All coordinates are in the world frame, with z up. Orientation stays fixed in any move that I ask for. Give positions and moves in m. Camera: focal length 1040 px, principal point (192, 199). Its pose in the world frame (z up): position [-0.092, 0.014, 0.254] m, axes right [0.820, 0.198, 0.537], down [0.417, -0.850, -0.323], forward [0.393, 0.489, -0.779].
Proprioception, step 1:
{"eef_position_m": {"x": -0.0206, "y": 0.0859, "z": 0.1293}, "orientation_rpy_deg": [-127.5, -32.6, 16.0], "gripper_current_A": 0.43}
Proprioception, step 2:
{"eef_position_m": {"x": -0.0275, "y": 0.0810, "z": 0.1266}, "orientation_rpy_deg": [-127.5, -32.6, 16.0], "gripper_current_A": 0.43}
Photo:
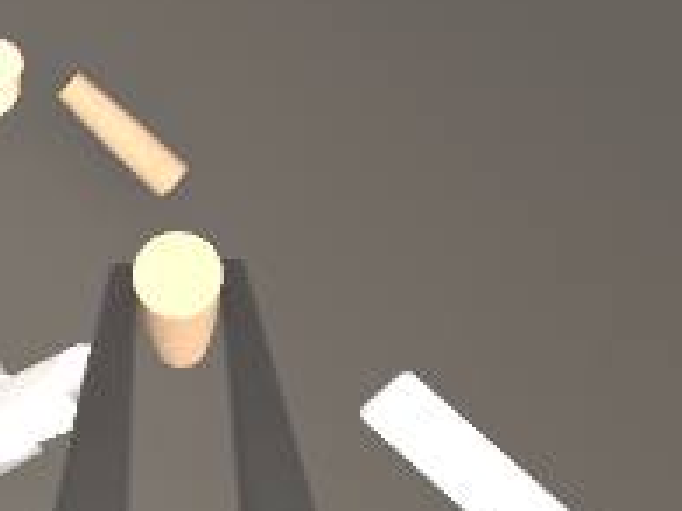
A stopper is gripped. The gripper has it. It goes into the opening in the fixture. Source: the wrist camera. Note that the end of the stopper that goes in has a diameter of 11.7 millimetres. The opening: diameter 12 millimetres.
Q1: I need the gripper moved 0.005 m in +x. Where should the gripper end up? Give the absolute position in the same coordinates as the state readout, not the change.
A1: {"x": -0.0225, "y": 0.0810, "z": 0.1266}

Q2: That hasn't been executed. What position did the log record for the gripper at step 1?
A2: {"x": -0.0206, "y": 0.0859, "z": 0.1293}

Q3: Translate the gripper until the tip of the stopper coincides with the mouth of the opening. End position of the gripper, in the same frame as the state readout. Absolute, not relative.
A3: {"x": -0.0270, "y": 0.0805, "z": 0.0907}
